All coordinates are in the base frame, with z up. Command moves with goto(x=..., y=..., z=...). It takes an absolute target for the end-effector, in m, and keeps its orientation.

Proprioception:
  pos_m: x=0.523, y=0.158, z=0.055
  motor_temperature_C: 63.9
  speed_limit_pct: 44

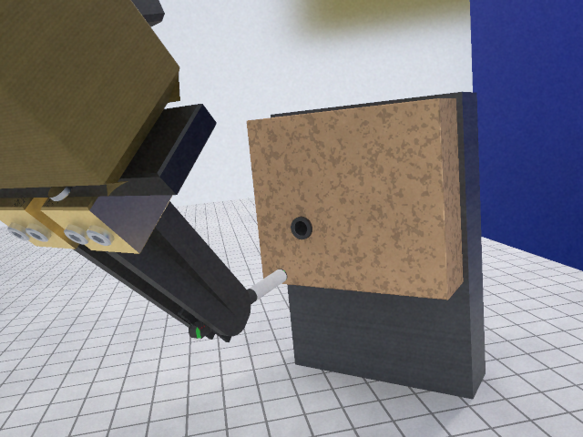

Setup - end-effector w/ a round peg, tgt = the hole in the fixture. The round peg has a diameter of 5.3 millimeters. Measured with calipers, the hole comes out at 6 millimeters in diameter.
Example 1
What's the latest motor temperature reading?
63.9 C
